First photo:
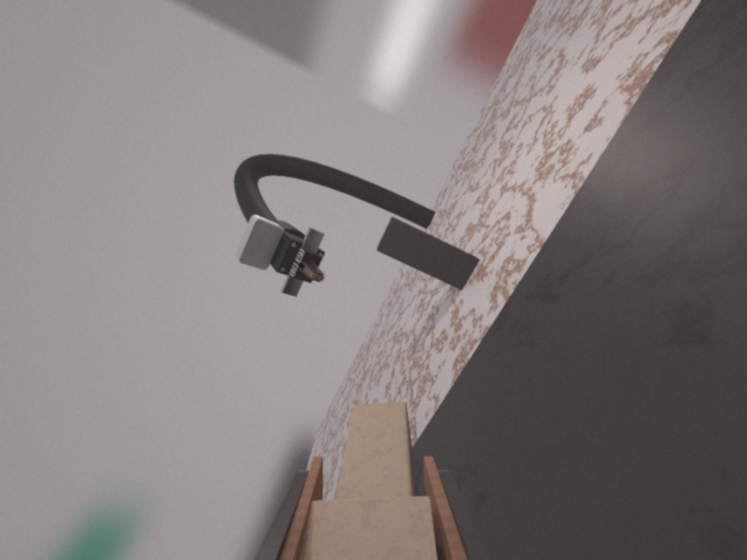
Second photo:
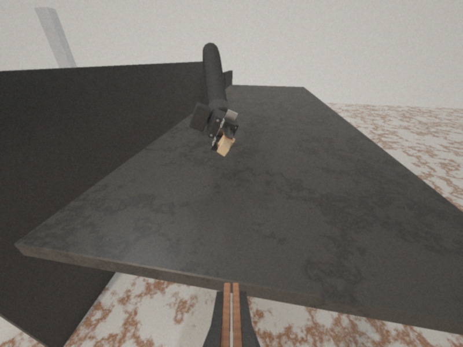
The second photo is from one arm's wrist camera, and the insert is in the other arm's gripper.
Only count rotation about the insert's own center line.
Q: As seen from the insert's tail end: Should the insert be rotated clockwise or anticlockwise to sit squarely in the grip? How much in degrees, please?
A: Clockwise, 7°
